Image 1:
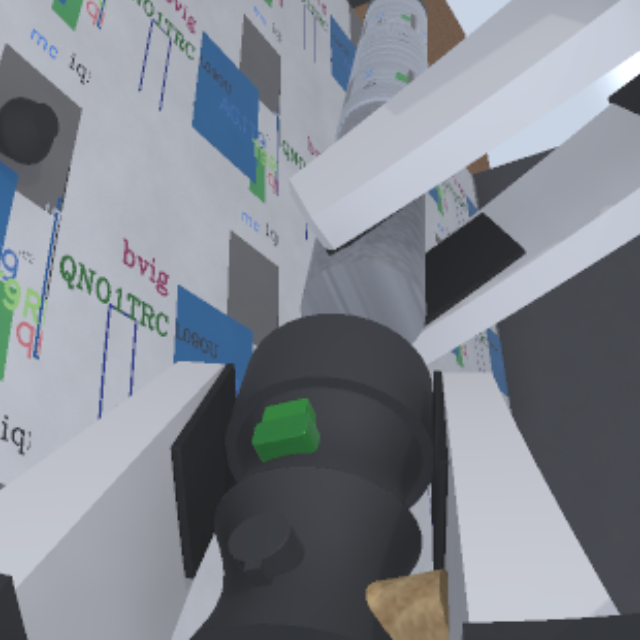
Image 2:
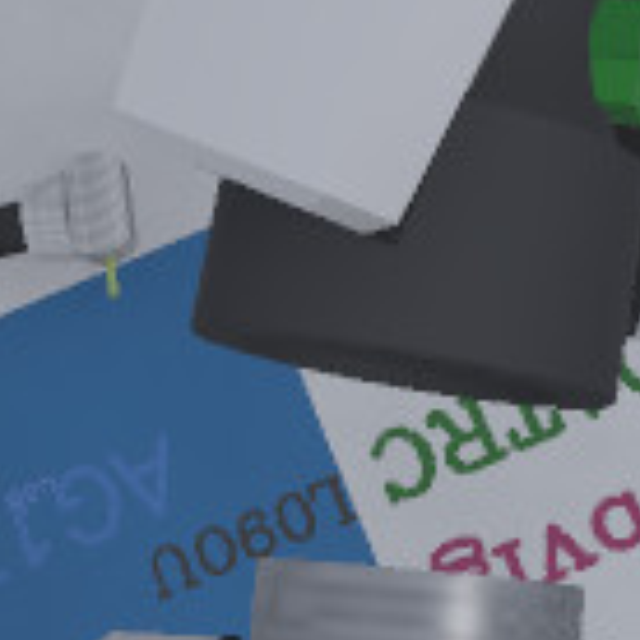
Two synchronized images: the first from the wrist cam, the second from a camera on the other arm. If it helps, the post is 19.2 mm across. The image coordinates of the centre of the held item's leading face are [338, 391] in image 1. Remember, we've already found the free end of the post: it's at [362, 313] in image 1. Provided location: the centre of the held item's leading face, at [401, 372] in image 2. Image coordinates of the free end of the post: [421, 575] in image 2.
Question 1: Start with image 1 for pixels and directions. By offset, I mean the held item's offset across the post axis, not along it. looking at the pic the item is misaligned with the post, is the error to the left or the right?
to the left

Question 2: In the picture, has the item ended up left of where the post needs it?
Yes

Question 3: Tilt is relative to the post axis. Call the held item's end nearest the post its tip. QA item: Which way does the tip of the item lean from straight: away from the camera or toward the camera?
The tip leans 6° away from the camera.

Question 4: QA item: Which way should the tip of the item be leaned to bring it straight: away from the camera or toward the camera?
The tip should be leaned 6° toward the camera.

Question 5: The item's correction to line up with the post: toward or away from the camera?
Toward

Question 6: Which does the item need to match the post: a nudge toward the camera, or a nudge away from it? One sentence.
It needs a nudge toward the camera.
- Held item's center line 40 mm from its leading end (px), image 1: [306, 613]
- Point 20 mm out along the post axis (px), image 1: [353, 403]
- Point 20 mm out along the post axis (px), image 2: [449, 248]
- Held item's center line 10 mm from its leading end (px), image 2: [428, 219]
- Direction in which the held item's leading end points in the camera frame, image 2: [-0.15, 0.94, -0.30]
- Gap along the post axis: 12.8 mm
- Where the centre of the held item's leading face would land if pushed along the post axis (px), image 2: [383, 574]
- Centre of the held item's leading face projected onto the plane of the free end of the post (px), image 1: [345, 336]

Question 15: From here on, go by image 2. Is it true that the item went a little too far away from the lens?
Yes

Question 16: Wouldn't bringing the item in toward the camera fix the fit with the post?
Yes
